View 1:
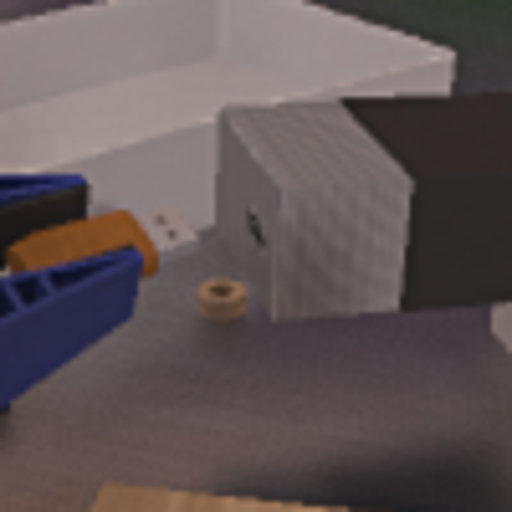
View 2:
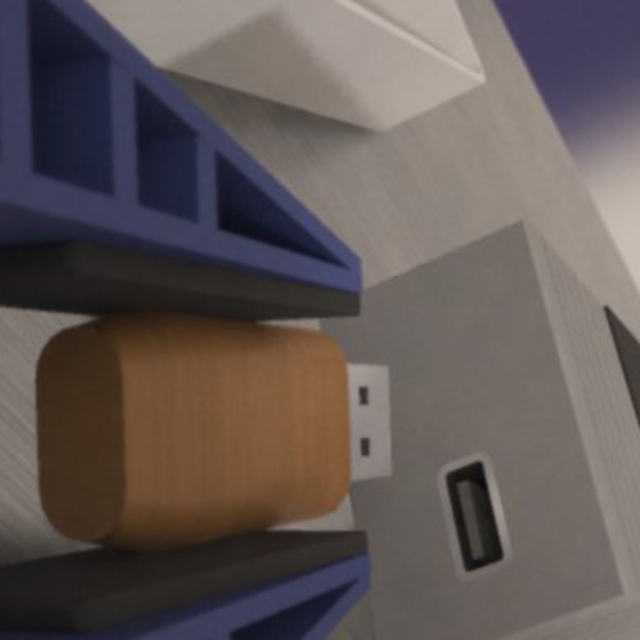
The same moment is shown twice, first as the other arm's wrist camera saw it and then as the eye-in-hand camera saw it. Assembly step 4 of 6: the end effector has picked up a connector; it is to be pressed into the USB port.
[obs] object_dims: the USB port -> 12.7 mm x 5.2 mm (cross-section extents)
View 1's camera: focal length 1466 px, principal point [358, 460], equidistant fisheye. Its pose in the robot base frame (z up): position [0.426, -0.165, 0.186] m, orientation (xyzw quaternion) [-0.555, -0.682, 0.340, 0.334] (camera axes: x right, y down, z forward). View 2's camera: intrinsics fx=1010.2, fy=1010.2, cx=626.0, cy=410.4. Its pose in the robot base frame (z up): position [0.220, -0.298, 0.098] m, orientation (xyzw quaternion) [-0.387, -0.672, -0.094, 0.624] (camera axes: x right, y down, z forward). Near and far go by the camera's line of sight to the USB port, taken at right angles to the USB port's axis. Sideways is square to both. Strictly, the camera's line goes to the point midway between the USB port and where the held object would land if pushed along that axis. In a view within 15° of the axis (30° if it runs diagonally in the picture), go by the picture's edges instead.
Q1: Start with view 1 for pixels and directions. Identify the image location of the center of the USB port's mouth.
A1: [255, 226]
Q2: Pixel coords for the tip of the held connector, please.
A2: [186, 228]
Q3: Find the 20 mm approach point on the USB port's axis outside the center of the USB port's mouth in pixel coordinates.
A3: [167, 233]
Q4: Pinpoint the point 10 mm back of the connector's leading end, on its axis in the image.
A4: [147, 239]
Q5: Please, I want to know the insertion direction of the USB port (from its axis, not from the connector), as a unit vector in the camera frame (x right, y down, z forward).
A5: [0.94, -0.12, 0.32]
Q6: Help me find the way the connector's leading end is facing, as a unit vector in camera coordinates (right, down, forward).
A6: [0.79, -0.32, 0.52]
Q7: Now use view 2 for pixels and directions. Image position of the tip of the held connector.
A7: [372, 420]
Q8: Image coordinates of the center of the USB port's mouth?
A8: [473, 515]
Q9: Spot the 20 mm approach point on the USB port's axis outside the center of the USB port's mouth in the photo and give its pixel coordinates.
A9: [382, 474]
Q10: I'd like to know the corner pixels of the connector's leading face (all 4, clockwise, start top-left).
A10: [352, 366], [389, 365], [392, 475], [355, 475]
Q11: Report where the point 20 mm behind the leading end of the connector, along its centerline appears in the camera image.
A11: [261, 425]
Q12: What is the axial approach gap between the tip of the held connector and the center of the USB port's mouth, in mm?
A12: 13.4
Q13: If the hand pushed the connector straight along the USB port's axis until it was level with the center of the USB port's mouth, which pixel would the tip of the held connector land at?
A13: [432, 452]
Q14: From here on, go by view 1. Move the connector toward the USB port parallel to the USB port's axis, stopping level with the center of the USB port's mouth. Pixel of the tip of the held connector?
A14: [243, 223]
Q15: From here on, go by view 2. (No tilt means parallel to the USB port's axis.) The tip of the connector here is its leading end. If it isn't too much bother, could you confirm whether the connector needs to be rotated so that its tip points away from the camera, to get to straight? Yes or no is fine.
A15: No
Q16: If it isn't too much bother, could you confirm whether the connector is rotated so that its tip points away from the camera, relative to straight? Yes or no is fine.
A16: Yes
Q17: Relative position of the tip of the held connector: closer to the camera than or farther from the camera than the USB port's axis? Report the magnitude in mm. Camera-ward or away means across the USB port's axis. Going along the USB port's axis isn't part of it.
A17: 9.1 mm farther
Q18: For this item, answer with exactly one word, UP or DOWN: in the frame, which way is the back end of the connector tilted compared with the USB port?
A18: DOWN
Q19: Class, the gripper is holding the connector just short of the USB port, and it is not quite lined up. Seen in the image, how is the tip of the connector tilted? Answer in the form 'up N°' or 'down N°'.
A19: up 15°
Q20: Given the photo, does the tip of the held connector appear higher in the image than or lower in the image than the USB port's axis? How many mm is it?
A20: 4.5 mm higher
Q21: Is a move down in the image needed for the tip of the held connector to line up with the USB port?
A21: Yes
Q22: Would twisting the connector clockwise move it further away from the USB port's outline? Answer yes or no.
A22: Yes
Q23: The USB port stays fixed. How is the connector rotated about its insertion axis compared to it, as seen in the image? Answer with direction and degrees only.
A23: clockwise 20 degrees
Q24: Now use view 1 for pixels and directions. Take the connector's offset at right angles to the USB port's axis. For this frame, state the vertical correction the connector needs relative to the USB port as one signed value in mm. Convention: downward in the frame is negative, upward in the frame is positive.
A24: -0.9 mm
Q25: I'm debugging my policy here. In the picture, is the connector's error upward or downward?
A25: Upward
